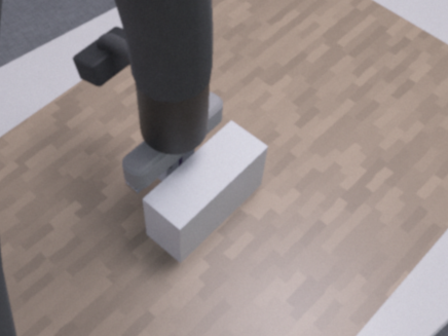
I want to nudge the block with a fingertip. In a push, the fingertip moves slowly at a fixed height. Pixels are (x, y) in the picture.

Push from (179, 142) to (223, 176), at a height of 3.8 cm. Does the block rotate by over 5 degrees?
Yes.
